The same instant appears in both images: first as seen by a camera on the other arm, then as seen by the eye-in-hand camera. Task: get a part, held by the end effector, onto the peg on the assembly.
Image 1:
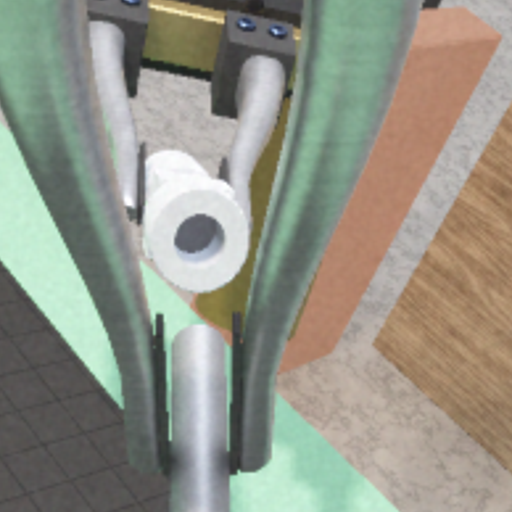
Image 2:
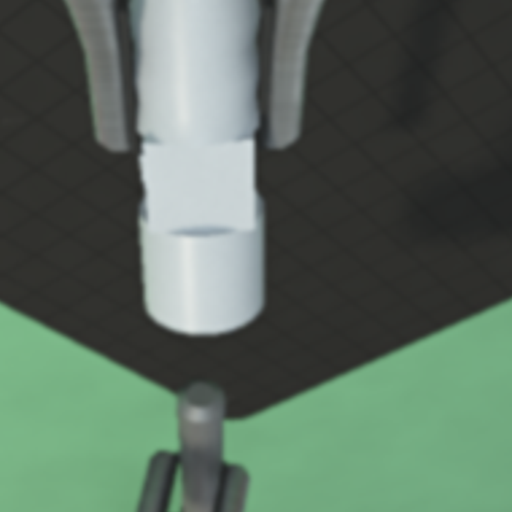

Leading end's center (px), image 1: (200, 241)
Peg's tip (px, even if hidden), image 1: (198, 339)
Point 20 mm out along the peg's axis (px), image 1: (197, 262)
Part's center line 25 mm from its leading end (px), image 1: (185, 217)
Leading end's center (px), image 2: (204, 301)
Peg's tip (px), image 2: (200, 395)
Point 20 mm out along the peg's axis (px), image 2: (199, 338)
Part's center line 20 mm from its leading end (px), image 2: (200, 184)
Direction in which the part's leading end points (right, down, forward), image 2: [0.05, 0.86, 0.51]
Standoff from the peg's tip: 29 mm
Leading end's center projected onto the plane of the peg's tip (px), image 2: (205, 387)
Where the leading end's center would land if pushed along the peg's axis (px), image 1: (201, 347)
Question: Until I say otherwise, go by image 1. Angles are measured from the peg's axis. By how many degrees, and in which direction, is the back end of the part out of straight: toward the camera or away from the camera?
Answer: 24°, away from the camera
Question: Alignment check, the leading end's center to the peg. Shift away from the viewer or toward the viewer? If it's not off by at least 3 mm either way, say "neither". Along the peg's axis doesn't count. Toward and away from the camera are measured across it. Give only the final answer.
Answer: neither
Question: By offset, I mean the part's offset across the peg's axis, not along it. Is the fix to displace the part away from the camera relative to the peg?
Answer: No
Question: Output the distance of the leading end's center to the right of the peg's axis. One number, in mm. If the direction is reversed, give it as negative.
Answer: +1
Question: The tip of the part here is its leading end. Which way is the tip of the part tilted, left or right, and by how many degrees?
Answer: Right, 6 degrees
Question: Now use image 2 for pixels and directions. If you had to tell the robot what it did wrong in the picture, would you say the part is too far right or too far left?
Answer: I'd say it's too far right.
